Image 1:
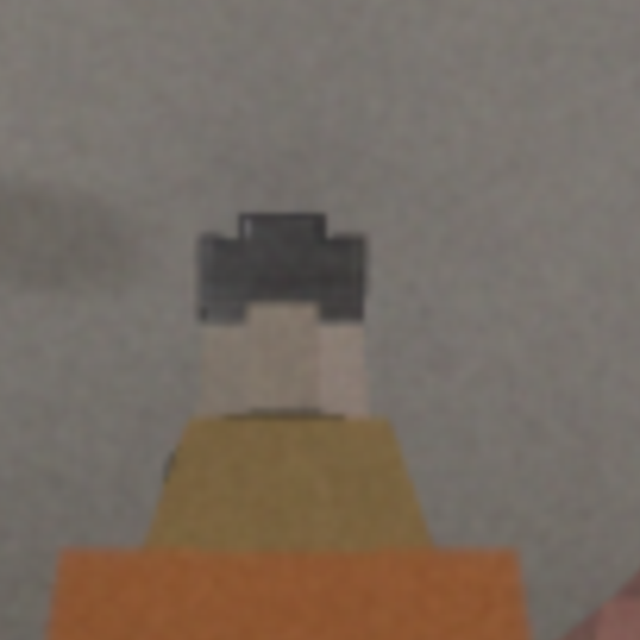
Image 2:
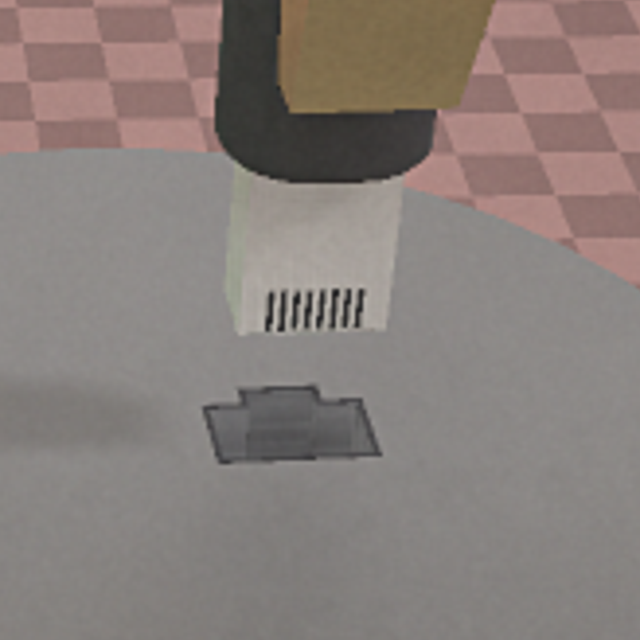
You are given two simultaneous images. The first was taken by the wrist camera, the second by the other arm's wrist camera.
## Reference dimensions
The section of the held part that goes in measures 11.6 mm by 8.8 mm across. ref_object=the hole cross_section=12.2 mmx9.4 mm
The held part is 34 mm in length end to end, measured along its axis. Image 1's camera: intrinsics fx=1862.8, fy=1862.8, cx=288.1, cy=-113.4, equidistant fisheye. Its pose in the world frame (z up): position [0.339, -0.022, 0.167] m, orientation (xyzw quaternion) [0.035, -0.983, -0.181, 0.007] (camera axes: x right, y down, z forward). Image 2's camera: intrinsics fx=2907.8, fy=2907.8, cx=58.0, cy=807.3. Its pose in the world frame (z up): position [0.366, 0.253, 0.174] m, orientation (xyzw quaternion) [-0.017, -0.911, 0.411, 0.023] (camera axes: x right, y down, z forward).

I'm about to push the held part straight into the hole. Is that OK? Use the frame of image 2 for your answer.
Yes. It's lined up and straight, so slide it straight in.
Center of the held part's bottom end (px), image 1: x=283, y=362
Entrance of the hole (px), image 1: x=281, y=281
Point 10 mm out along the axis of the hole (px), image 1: x=281, y=353
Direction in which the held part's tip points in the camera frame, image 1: [-0.01, -0.36, 0.93]
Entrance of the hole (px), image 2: x=290, y=430
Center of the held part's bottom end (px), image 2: x=304, y=312
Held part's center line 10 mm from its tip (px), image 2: x=315, y=198
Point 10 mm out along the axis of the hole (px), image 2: x=301, y=324
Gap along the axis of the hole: 11.1 mm
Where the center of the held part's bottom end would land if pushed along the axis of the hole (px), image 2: x=292, y=430
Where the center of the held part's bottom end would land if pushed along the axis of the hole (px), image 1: x=283, y=281
